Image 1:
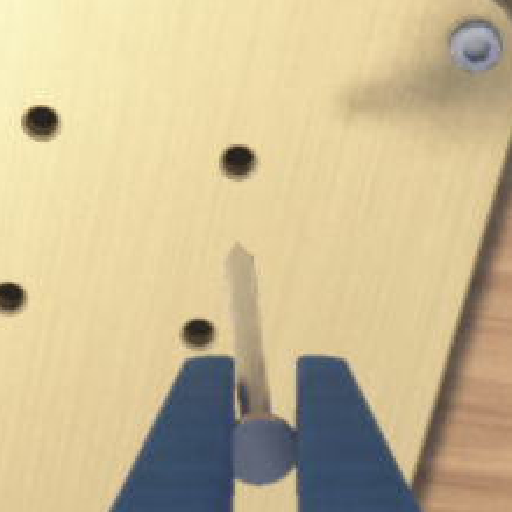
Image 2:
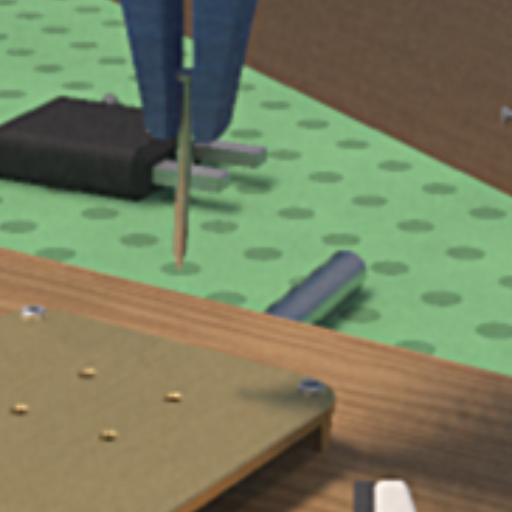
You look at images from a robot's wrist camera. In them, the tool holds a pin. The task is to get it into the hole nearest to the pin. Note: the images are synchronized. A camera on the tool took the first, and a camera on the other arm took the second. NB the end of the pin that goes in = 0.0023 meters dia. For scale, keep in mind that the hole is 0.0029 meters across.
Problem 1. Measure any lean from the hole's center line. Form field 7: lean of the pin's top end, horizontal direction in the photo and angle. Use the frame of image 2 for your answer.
Right, 3°
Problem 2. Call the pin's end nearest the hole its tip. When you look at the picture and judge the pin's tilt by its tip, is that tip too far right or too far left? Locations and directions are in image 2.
The tip is too far left.
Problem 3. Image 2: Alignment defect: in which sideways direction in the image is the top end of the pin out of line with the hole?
Right
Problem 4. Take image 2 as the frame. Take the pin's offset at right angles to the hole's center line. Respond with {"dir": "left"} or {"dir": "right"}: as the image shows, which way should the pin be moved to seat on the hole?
{"dir": "left"}
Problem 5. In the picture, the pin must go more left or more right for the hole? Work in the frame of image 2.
More left
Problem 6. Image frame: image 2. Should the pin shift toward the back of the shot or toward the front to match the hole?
Toward the front
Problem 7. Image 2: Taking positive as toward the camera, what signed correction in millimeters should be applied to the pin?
+2.3 mm
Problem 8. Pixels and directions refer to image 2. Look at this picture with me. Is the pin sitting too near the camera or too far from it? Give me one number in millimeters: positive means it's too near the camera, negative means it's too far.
-2.3 mm
